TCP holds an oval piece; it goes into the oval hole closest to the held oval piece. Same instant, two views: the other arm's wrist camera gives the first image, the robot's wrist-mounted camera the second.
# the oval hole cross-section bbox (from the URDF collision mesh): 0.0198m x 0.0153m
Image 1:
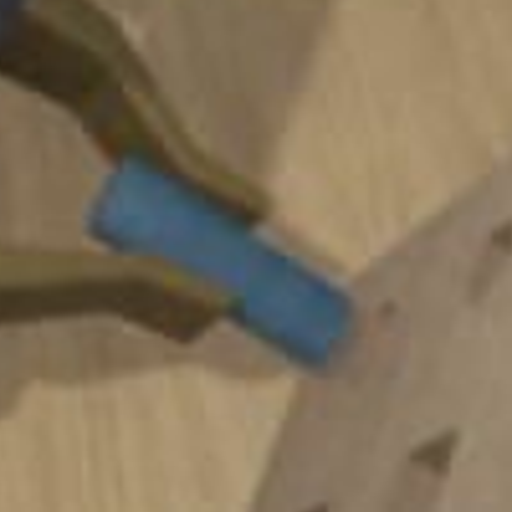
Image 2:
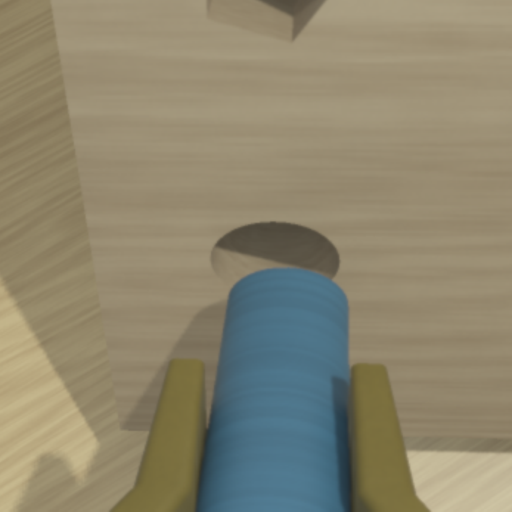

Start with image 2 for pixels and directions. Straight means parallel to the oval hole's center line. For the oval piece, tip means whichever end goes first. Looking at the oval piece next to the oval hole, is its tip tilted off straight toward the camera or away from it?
Its tip is tilted off away from the camera.

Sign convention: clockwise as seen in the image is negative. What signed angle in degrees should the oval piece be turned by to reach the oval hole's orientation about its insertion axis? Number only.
2.1

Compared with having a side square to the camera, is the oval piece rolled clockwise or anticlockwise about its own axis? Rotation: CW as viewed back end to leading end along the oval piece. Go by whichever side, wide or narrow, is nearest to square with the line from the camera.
Anticlockwise

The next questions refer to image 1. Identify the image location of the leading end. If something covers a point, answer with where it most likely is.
(329, 332)

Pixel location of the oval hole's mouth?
(371, 343)

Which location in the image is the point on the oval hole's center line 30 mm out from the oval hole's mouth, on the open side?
(241, 272)

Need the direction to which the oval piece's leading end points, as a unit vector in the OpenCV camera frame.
[0.79, 0.51, 0.33]

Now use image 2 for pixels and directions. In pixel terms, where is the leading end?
(288, 301)

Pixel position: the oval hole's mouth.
(274, 261)

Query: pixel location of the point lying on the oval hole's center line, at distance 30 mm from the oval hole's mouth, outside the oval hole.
(265, 413)

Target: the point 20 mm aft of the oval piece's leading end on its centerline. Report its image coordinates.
(281, 398)

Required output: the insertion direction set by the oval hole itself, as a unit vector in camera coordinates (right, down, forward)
[0.05, -0.57, 0.82]

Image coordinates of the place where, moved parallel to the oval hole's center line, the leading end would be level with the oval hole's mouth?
(289, 261)

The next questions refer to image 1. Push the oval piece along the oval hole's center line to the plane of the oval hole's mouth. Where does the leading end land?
(367, 353)

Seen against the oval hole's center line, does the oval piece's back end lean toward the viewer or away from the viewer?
Toward

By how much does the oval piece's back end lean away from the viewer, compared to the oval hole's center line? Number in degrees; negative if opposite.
-3.9
